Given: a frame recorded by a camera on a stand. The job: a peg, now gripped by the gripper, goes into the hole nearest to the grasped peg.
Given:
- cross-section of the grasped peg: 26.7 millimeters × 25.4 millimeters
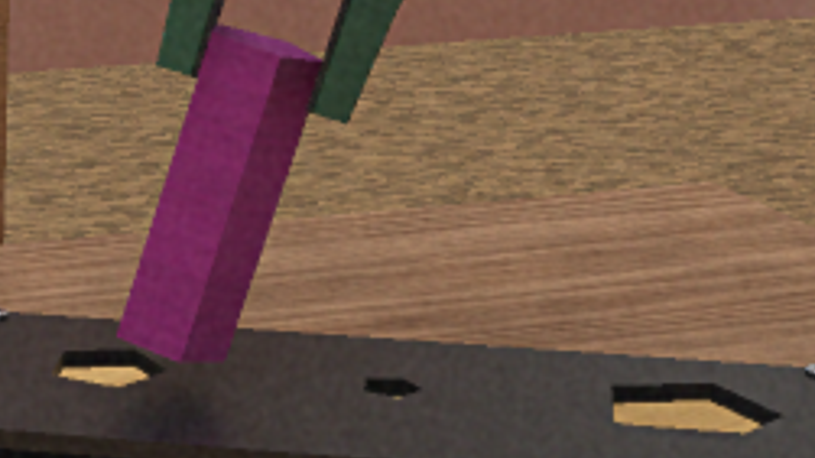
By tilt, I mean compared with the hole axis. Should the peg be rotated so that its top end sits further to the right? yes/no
no
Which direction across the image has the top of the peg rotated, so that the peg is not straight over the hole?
Right
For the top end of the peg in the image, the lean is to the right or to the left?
right
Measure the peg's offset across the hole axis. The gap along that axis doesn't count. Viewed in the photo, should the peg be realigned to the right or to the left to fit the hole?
Left
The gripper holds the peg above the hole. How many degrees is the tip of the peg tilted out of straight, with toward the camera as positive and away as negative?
+4°
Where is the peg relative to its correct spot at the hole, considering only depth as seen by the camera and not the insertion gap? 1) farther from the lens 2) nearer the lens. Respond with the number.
2
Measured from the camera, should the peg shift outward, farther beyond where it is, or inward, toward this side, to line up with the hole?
Outward
